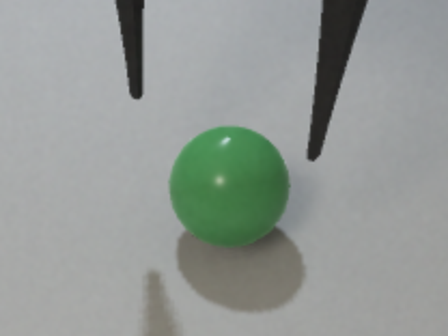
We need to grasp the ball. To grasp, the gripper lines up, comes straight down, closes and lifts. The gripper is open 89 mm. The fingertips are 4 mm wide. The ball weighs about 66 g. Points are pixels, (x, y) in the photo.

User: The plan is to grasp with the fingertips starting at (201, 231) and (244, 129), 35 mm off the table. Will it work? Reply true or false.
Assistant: true
